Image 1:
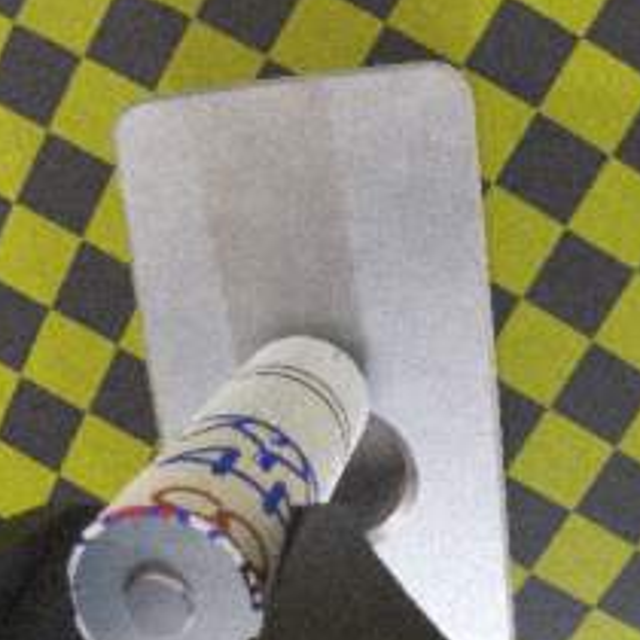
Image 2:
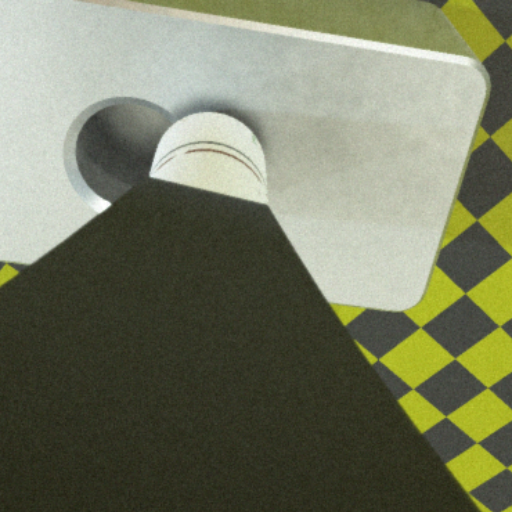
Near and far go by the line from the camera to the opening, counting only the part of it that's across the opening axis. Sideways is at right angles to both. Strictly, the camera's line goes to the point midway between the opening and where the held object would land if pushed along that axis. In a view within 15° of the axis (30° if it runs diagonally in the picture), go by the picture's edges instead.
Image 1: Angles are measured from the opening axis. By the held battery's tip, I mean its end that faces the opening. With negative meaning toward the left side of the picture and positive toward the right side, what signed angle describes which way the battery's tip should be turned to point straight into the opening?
-4°
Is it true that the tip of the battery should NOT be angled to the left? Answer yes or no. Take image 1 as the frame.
no
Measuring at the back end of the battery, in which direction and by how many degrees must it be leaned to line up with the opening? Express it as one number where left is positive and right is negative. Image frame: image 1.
-4°
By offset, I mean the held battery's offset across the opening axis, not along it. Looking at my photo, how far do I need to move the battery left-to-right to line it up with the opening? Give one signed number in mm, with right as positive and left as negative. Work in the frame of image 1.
+10 mm
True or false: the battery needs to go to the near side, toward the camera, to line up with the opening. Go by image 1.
False
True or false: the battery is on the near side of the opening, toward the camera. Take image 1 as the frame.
True
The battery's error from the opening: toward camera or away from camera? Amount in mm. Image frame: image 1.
Toward camera, 12 mm.
